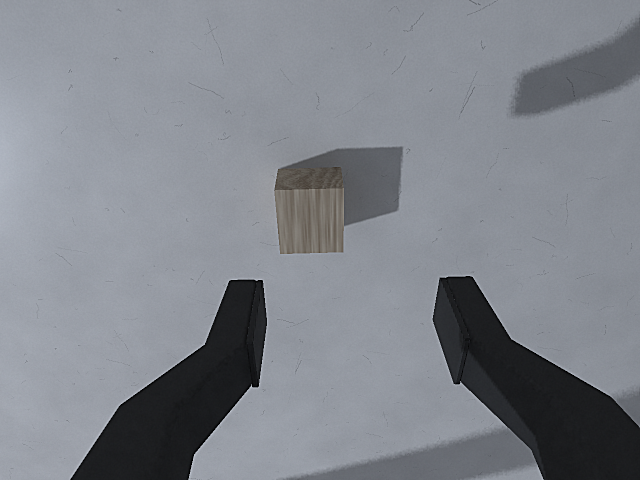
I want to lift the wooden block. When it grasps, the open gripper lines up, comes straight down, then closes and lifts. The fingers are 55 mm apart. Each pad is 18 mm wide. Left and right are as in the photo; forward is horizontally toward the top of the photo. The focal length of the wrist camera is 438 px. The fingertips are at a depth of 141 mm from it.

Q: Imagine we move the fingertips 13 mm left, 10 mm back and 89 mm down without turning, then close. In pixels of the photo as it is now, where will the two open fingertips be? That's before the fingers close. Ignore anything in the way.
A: (258, 201) and (366, 200)

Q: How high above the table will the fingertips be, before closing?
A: 4 mm

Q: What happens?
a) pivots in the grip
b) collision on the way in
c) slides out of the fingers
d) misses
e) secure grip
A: e

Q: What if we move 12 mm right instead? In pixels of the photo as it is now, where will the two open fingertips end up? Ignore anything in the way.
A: (303, 301) and (473, 298)

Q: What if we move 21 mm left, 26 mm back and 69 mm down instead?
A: (239, 251) and (352, 249)

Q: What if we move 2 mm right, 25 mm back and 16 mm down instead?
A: (278, 324) and (421, 321)

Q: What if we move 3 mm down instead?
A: (266, 294) and (433, 292)

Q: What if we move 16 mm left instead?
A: (214, 301) and (385, 299)
